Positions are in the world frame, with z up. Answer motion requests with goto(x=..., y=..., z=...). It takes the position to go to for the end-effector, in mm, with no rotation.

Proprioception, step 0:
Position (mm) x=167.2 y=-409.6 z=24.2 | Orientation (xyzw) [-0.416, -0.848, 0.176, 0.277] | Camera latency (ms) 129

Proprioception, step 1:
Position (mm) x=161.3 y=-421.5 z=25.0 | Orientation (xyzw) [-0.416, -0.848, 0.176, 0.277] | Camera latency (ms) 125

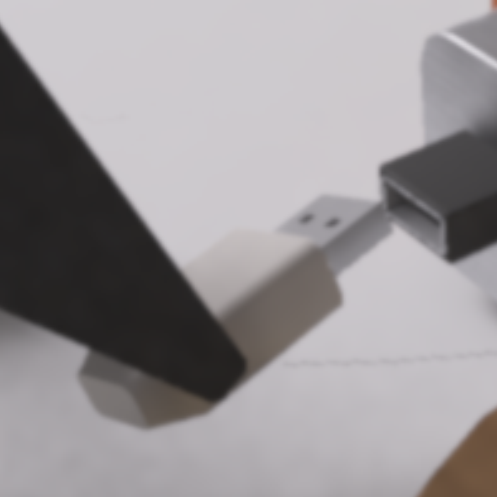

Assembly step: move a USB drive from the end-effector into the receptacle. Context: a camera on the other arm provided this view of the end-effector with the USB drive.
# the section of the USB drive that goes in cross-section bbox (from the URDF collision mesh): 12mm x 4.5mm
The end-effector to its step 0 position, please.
goto(x=167.2, y=-409.6, z=24.2)
